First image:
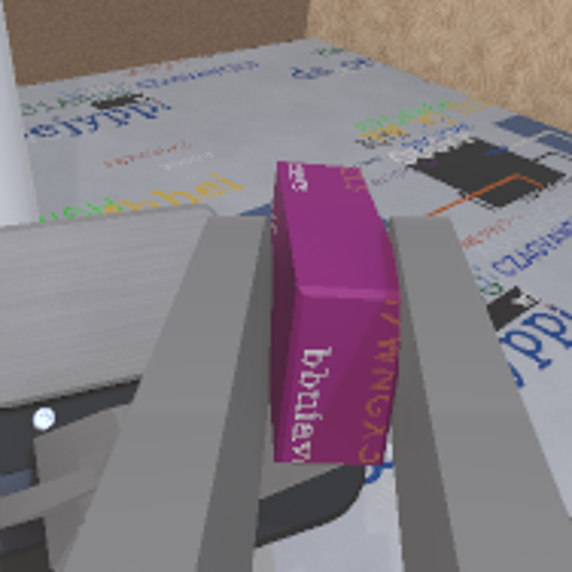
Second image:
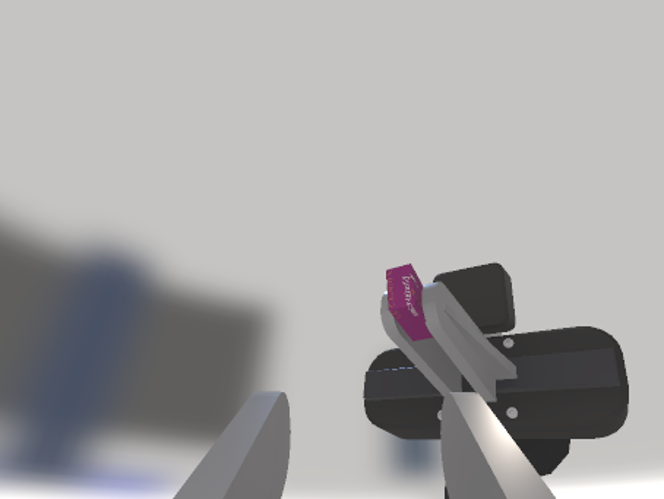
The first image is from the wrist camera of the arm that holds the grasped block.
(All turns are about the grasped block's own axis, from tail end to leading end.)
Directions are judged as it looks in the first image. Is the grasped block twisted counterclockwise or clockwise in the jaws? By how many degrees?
Clockwise, 7 degrees
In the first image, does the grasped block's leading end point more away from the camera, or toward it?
Away
